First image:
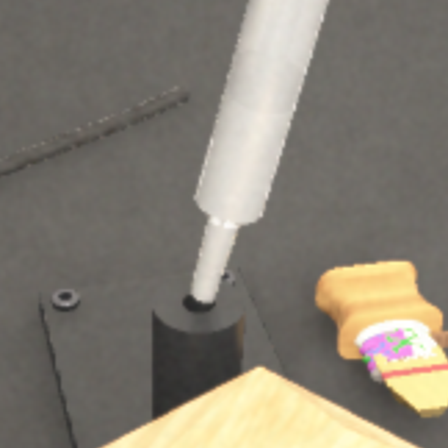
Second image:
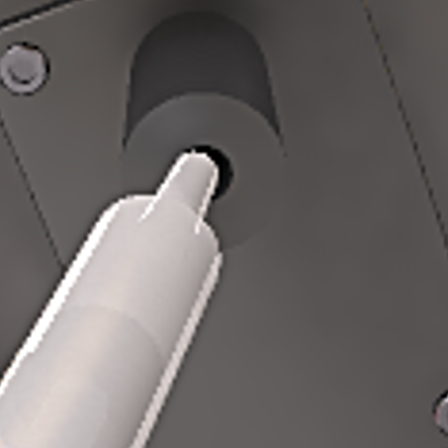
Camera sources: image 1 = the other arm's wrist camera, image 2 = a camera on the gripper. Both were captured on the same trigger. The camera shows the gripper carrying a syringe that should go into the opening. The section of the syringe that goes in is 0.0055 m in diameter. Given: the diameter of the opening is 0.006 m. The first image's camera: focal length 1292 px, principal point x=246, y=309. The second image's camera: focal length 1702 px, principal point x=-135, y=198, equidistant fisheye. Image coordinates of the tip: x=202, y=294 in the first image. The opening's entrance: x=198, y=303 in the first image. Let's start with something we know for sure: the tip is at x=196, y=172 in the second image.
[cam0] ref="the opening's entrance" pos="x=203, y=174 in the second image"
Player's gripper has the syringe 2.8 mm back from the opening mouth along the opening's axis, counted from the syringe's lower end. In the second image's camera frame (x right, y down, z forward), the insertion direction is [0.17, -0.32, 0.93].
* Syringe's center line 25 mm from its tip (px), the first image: x=237, y=173
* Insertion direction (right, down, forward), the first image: [-0.05, 0.78, 0.62]
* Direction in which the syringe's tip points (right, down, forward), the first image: [-0.26, 0.81, 0.53]
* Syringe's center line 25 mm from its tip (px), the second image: x=139, y=285
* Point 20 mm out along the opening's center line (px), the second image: x=206, y=241
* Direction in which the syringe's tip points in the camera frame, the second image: [0.37, -0.41, 0.84]
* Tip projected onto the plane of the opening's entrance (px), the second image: x=196, y=163
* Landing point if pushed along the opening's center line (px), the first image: x=202, y=307
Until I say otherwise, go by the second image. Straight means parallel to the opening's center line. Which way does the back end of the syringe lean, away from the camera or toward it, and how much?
Away from the camera, 5 degrees.
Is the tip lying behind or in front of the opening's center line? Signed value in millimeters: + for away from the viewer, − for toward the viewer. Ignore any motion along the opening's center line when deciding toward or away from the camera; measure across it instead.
-1.1
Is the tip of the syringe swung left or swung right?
It's swung right.
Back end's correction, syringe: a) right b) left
a
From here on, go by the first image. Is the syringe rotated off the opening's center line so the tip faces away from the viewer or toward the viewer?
Toward
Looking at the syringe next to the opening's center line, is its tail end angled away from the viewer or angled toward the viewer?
Away
